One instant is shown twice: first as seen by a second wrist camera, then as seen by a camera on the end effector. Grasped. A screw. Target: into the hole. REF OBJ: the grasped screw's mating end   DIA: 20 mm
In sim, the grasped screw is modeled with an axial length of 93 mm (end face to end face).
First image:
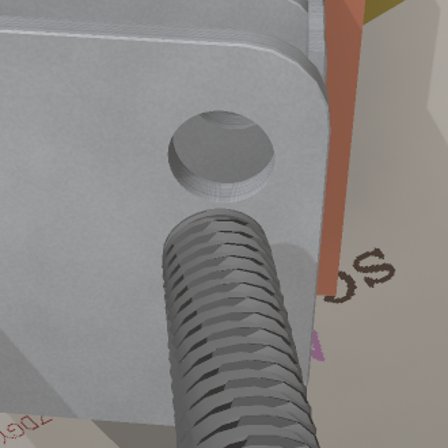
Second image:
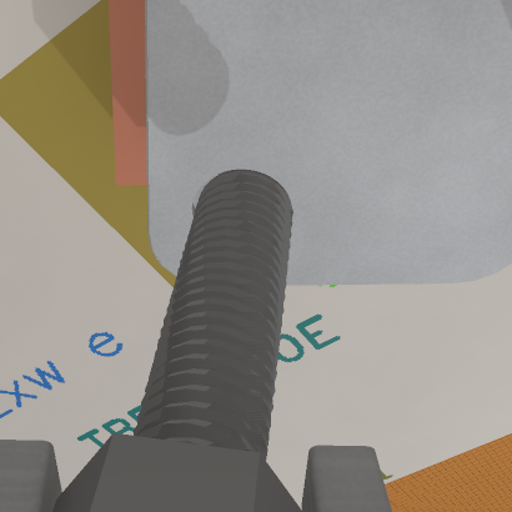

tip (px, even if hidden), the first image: [215, 249]
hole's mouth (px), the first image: [221, 157]
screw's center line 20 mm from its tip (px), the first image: [228, 330]
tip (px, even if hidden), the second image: [244, 208]
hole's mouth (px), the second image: [237, 207]
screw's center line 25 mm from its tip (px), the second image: [230, 284]
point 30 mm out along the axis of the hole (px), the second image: [251, 296]
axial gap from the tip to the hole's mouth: 14.7 mm
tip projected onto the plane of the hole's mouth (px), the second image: [238, 169]
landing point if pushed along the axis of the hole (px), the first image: [222, 202]

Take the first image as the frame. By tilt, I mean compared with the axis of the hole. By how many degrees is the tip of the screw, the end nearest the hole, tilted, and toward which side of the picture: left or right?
12° to the left

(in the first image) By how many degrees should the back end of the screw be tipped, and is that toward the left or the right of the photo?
12°, toward the left.

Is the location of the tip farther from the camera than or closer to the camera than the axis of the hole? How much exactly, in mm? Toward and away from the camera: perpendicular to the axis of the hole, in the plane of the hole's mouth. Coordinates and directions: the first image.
10.2 mm farther

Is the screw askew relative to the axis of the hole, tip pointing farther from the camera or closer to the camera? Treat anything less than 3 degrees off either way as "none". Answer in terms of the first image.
none

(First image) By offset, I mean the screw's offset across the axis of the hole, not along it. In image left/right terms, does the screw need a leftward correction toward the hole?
Yes

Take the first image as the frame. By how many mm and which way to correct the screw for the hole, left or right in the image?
1.6 mm left

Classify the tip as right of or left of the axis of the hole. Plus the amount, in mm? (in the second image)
1.5 mm right

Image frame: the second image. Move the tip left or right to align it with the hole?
left
